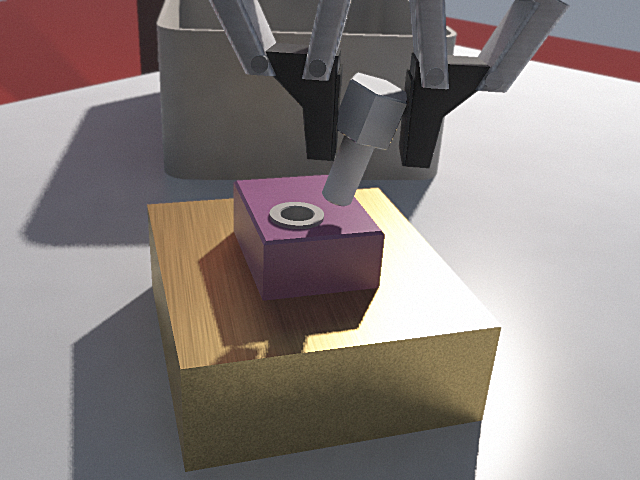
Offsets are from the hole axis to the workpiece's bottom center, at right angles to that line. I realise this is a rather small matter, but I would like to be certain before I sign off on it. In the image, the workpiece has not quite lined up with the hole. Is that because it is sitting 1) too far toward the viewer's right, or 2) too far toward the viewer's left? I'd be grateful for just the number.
1

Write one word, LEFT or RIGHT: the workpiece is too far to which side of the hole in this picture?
RIGHT

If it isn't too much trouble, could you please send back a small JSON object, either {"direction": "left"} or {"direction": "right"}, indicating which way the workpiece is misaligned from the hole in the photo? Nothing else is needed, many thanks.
{"direction": "right"}

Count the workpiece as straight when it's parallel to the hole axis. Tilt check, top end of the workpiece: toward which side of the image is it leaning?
Right

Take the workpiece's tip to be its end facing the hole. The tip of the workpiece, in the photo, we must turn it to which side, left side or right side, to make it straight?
right
